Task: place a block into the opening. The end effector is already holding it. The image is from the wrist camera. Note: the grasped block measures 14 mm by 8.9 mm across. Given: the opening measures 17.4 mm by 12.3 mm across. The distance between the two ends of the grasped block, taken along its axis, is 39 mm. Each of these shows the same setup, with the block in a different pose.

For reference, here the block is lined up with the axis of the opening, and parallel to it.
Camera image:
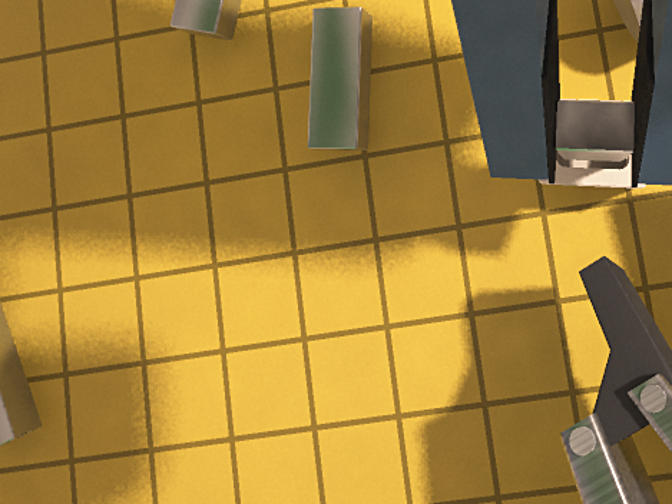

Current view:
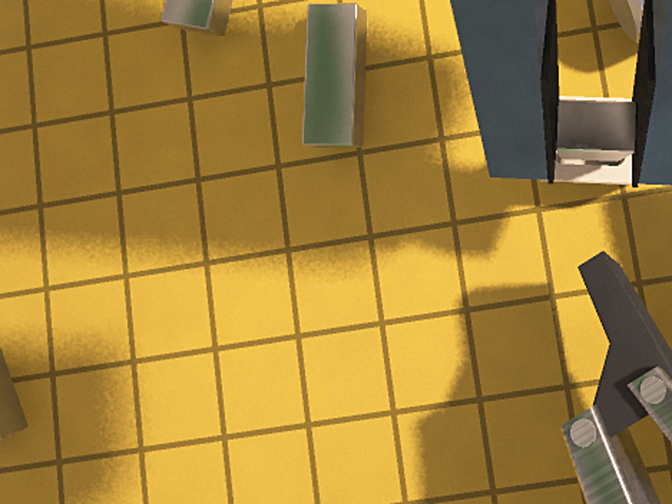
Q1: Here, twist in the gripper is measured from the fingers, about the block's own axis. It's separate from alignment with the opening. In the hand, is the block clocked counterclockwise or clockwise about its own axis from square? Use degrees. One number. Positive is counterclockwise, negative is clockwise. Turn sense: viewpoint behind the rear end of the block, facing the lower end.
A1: 0.0

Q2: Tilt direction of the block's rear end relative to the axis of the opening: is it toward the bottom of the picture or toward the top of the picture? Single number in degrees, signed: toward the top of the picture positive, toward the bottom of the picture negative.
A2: 0.0

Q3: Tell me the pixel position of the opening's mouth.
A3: x=589, y=139

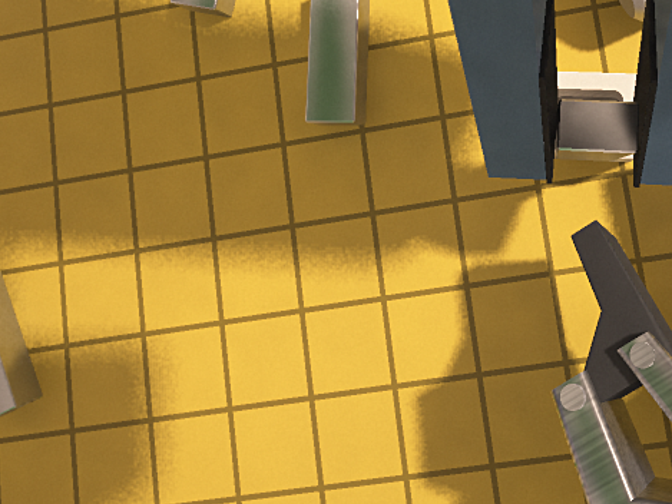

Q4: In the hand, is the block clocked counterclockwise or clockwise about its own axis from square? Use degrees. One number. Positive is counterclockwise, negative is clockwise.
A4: 0.0

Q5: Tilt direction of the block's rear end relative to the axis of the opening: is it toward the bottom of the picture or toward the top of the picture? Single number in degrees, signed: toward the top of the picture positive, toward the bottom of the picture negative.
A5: -0.2

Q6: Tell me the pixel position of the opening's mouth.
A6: x=586, y=114
